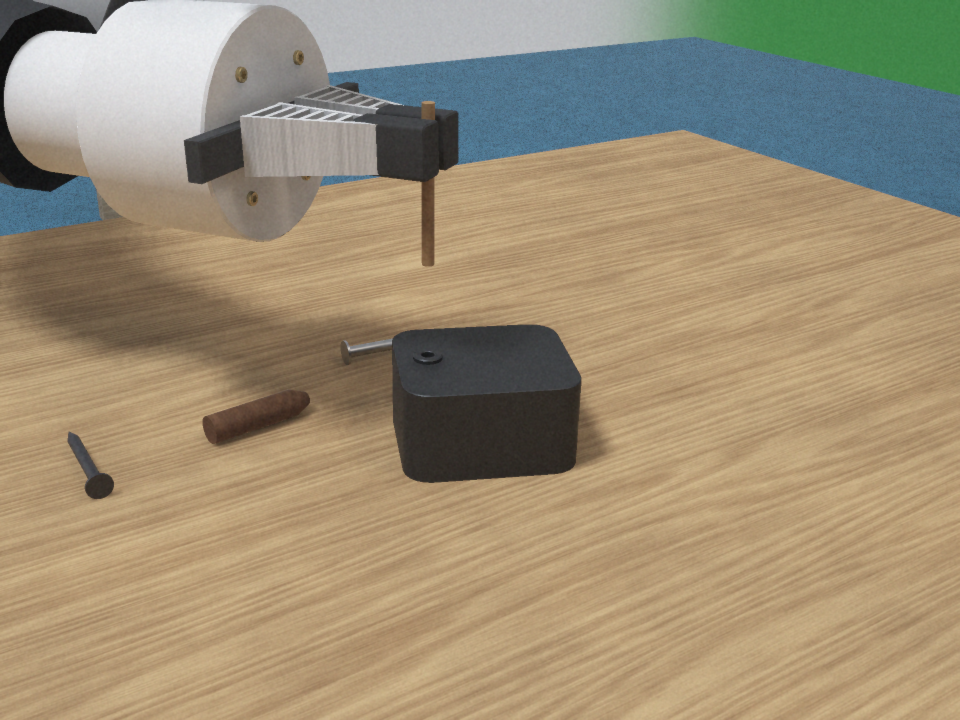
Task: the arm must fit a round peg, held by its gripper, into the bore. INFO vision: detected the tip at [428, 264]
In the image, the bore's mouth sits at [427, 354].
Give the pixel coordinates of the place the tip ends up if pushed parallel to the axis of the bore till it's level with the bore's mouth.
[427, 354]
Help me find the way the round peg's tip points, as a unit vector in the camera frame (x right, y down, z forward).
[-0.02, 0.90, 0.44]
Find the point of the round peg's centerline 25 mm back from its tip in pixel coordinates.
[428, 192]
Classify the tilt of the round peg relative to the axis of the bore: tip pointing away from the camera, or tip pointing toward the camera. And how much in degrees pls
0°
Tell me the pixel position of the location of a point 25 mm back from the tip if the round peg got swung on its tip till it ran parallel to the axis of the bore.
[428, 192]
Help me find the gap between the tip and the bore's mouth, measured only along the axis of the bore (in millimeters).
33.7
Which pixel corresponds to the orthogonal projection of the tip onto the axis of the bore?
[428, 264]
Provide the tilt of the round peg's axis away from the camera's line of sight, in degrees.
69
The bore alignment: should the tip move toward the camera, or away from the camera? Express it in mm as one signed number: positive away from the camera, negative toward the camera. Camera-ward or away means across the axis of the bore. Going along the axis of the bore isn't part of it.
0.1
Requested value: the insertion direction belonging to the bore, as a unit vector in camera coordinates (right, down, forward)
[-0.02, 0.90, 0.43]
